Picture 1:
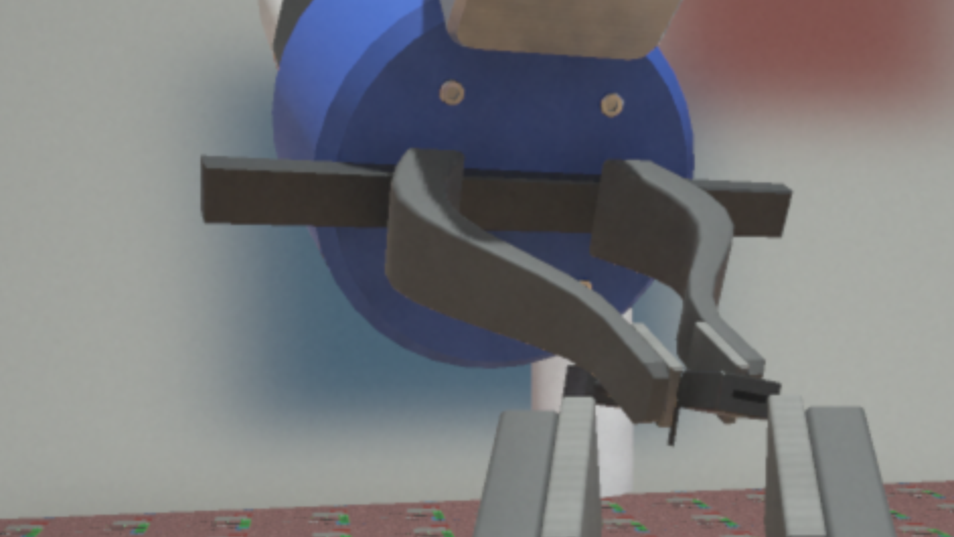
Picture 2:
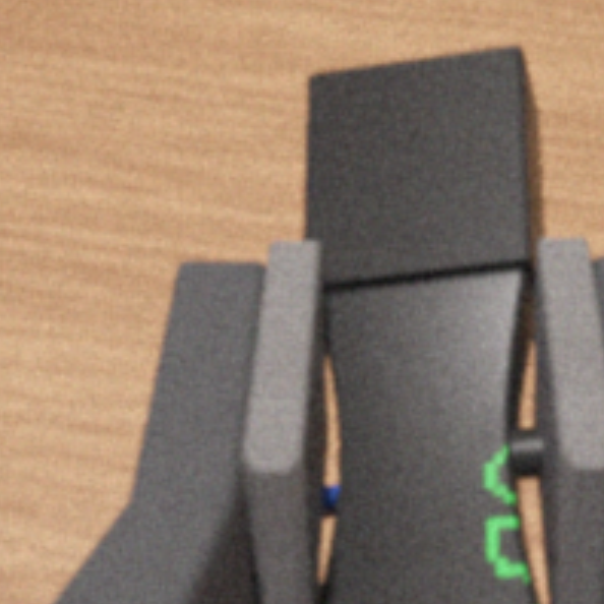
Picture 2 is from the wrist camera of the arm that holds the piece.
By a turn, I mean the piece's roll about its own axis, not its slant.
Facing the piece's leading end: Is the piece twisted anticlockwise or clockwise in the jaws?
clockwise
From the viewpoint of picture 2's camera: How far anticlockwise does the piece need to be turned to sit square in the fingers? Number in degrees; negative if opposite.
-11
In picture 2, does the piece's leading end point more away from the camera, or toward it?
away
